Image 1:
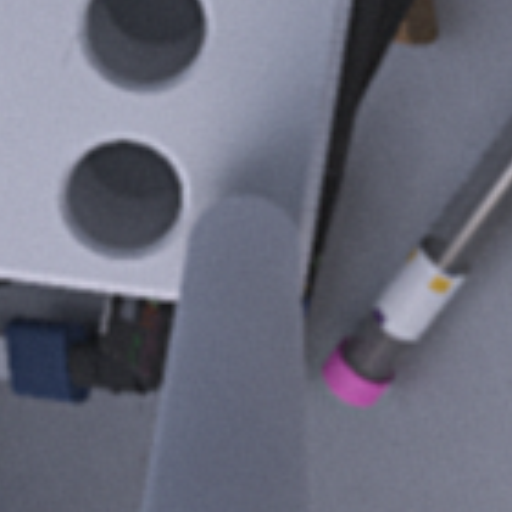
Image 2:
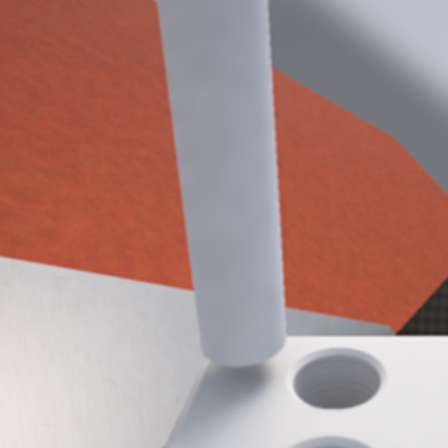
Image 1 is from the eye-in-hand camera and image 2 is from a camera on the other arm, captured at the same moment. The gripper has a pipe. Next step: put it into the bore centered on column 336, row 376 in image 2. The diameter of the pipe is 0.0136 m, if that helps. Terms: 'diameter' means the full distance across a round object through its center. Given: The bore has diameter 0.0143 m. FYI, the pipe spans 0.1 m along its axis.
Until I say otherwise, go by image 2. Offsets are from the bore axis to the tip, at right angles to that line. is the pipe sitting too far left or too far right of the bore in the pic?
too far left

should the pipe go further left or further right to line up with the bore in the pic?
further right

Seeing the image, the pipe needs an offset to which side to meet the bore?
The right

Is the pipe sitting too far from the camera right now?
Yes
